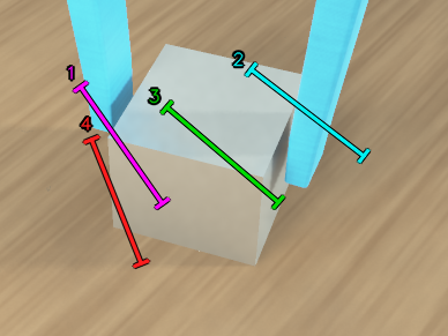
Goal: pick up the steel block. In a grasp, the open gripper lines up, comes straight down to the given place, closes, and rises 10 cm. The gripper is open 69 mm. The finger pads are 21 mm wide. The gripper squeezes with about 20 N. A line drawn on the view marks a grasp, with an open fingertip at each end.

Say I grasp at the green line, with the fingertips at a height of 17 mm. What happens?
A finger hits the steel block on the way in.
